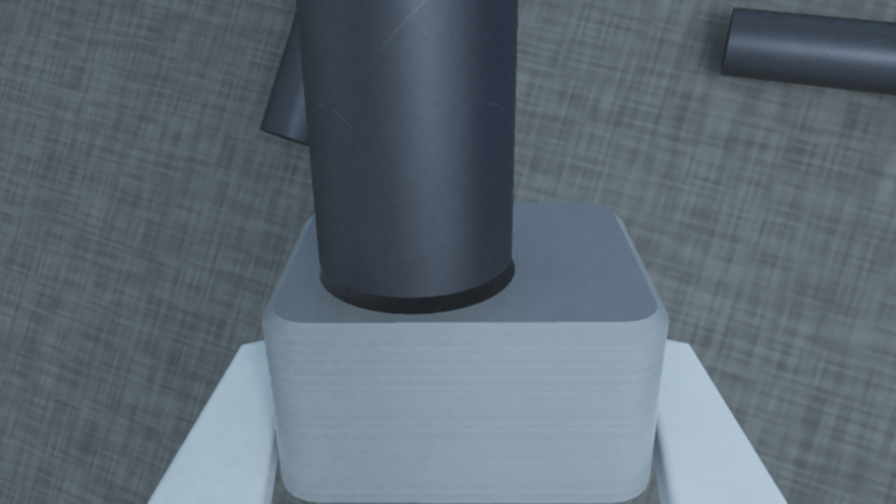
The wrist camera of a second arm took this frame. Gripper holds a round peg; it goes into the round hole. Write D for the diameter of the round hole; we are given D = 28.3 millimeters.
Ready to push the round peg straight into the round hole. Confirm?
Yes. It's lined up and straight, so slide it straight in.
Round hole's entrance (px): [417, 266]
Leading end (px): [415, 252]
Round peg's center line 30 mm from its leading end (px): [409, 39]
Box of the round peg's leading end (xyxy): [319, 216, 511, 297]
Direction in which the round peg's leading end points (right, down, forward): [0.01, 0.91, 0.42]
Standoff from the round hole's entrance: 2 mm
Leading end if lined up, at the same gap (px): [417, 251]
